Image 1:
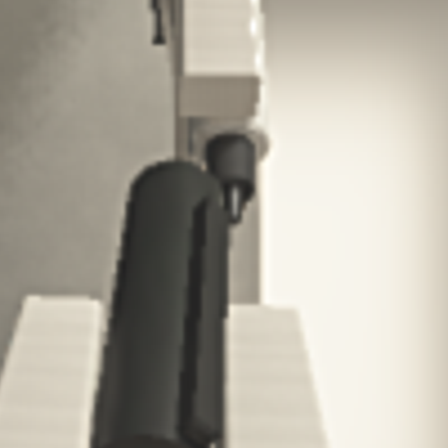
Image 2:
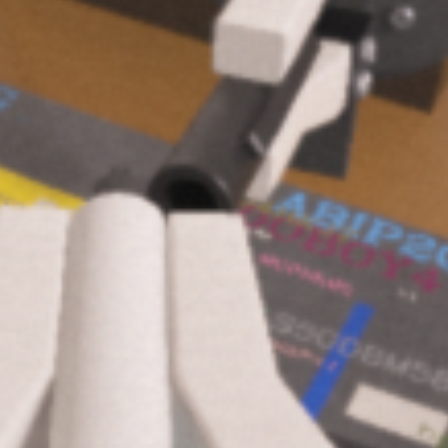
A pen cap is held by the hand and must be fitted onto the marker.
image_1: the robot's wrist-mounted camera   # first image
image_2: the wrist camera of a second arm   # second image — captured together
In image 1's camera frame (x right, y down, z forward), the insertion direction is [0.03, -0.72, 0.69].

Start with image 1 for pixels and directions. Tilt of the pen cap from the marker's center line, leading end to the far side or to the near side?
Far side
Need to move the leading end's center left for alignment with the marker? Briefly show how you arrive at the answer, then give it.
Leading end at (175, 199), marker at (232, 221)
Gap along the axis ≈ 3.9 mm
Pushed straight on, it lands at (175, 175)
Its miss has a component of 56.1 px left
Scale that way ≈ 7.86 px/mm
Offset = 56.1 / 7.86 = 7.1 mm
Answer: No
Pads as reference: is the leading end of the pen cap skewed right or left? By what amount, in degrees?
Right, 2°
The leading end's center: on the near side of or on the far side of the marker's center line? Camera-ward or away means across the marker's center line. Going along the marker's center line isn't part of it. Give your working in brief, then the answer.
Image 1: leading end at (175, 199), marker at (232, 221)
Image 2: leading end at (189, 205), marker at (120, 170)
Let g be the gap along the axis, d the offset away from image 1's camera, and s the offset to the right in image 1
s ≈ -7.1 mm
In image 1 it looks -2.9 mm out along the axis: 0.79 g + 0.62 d + 0.02 s = -2.9
In image 2 it looks 9.0 mm across the axis (right is positive): -1.0 d + 0.07 s = 9.0
Solving: g = 4.0 mm, d = -9.5 mm
Answer: Near side
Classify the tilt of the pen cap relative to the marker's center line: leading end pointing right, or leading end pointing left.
Right
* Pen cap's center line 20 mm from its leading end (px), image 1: (166, 295)
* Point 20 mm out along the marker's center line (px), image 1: (237, 351)
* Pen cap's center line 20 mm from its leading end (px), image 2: (230, 136)
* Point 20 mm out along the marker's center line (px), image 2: (123, 87)
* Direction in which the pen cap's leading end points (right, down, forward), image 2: [-0.33, 0.35, -0.88]
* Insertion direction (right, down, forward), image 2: [0.00, 0.45, -0.90]
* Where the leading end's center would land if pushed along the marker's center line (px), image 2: (189, 223)
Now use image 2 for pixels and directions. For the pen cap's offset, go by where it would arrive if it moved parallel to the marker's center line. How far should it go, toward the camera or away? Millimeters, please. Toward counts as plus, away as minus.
+8.2 mm
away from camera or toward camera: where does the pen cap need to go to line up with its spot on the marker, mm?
toward camera, 8.2 mm
